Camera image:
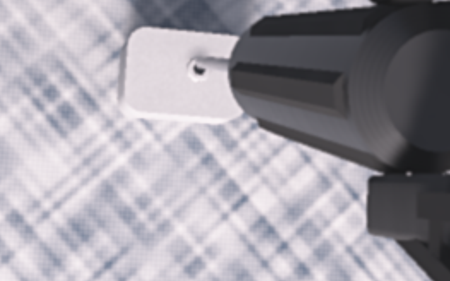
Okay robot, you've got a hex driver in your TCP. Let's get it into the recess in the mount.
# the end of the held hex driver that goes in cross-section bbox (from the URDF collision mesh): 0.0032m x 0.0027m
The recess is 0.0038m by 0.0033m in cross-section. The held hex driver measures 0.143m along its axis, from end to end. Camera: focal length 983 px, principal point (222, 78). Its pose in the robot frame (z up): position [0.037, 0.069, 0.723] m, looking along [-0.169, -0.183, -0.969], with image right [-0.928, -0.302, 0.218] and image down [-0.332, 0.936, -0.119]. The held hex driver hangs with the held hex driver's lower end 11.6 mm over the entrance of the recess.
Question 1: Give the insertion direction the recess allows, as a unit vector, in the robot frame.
[0.00, 0.00, -1.00]
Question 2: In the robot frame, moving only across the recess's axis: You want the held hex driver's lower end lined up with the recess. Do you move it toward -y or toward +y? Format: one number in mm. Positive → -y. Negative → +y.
1
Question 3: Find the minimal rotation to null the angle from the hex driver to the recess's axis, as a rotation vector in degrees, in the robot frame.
[9, 2, 0]
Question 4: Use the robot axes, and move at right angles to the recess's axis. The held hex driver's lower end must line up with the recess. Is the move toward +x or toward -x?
-x
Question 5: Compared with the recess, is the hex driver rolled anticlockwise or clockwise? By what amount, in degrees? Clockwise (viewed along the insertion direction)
Can't tell exactly from this view: probably between 17 deg clockwise and 18 deg anticlockwise. I'd look again from closer, or from another side.
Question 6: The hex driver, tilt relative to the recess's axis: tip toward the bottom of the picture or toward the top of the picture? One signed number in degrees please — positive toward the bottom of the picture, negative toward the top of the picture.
-9
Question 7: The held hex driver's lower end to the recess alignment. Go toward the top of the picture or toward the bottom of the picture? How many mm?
0 mm
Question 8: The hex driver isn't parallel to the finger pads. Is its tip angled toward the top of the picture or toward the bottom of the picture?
Up
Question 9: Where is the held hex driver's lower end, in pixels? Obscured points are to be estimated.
(200, 62)
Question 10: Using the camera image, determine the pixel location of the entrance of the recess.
(199, 68)
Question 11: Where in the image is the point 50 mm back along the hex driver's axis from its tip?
(246, 67)
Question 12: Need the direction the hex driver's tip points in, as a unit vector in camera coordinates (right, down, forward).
[-0.21, -0.04, 0.98]
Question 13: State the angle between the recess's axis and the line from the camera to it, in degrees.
14 deg
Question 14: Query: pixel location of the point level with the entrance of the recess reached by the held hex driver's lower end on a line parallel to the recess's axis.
(191, 68)
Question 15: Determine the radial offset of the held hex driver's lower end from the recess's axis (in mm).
2 mm
